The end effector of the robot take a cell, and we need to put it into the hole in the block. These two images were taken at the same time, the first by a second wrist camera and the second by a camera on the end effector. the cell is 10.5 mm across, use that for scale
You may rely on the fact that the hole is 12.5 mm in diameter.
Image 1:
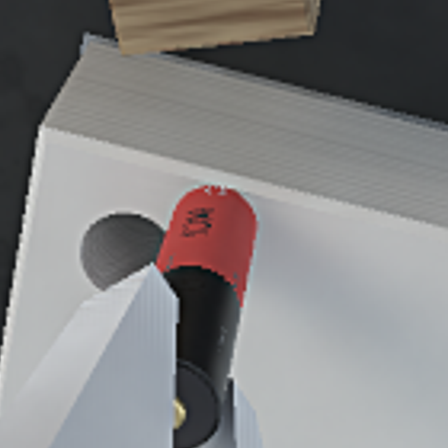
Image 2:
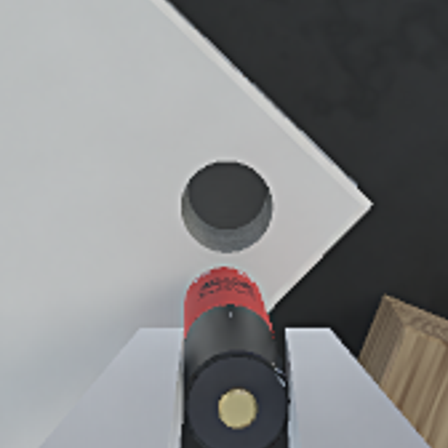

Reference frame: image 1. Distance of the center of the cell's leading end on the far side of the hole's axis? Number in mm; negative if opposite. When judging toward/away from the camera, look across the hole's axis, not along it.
-9.3

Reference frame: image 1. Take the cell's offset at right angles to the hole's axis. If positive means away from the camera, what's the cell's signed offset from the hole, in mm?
-9.3 mm

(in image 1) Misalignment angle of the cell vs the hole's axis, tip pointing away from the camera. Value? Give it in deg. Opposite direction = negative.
3.0

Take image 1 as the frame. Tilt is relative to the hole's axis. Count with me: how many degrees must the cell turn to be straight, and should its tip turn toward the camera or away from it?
3.0 degrees, toward the camera.

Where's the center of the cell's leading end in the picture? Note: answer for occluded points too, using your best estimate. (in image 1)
(214, 224)

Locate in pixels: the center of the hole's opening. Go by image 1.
(128, 257)

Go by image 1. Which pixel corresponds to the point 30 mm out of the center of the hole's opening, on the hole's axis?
(81, 384)

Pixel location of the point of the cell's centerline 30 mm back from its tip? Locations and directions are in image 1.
(184, 338)

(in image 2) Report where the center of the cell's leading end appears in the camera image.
(223, 305)

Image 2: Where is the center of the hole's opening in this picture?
(226, 206)

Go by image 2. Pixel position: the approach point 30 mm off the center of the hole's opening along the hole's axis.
(226, 233)

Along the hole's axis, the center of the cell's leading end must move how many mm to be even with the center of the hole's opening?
2.3 mm

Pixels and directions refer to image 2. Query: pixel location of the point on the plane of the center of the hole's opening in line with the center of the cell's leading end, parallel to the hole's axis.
(223, 302)

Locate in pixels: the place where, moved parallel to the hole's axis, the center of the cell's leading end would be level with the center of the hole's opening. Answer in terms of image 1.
(216, 216)

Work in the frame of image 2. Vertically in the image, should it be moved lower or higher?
Higher

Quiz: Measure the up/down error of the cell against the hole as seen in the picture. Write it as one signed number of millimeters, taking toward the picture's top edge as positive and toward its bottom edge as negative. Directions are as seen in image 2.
-12.9 mm
